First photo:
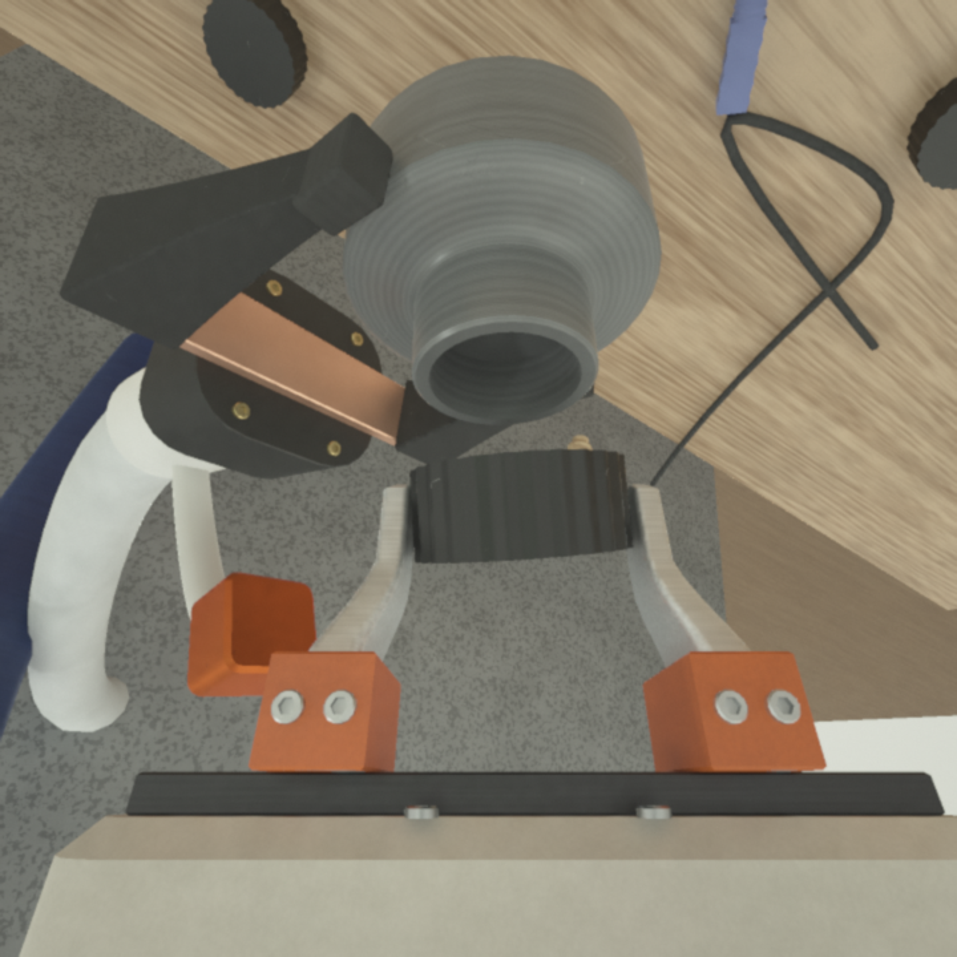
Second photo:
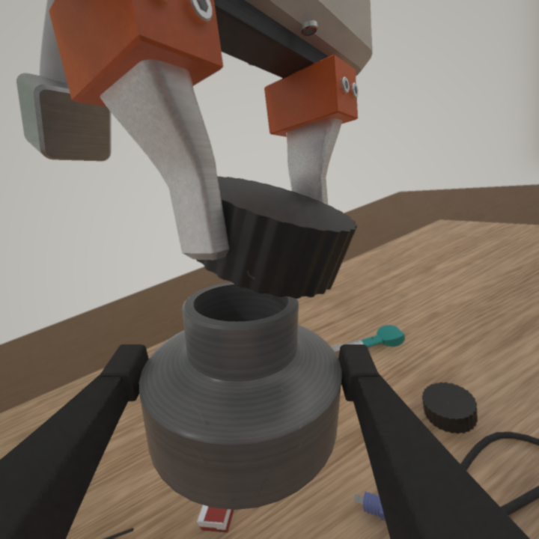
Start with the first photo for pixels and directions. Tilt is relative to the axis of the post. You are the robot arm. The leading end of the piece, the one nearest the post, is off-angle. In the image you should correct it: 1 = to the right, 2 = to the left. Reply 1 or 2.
1

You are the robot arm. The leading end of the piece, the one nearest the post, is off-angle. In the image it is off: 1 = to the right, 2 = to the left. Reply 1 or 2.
2

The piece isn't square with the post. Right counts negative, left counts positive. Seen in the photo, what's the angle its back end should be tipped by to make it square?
2°

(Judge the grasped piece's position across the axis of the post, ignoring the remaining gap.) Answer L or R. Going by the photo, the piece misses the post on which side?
R

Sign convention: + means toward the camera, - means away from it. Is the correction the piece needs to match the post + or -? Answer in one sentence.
The correction is +.

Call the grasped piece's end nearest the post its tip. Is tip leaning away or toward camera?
toward

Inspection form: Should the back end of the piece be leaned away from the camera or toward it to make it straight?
The back end should be leaned 17° toward the camera.

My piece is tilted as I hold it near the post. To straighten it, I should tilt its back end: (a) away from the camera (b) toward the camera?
b
